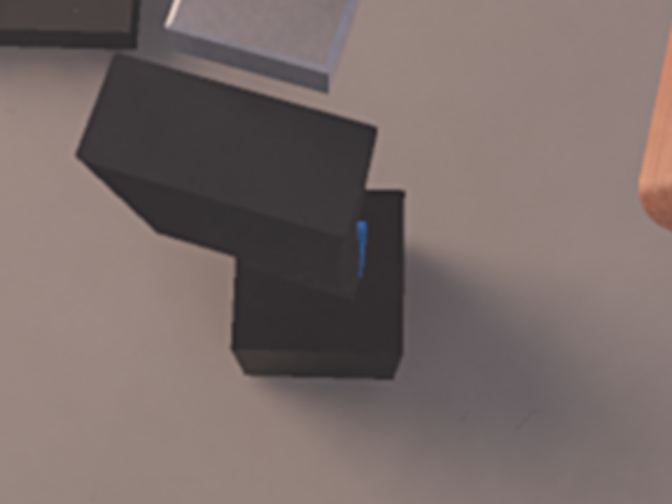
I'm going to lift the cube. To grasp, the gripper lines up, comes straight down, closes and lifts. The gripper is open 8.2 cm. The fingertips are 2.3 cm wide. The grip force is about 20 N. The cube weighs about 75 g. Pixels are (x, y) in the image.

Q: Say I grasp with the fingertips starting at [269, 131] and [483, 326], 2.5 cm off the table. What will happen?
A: It slips out as the fingers close.
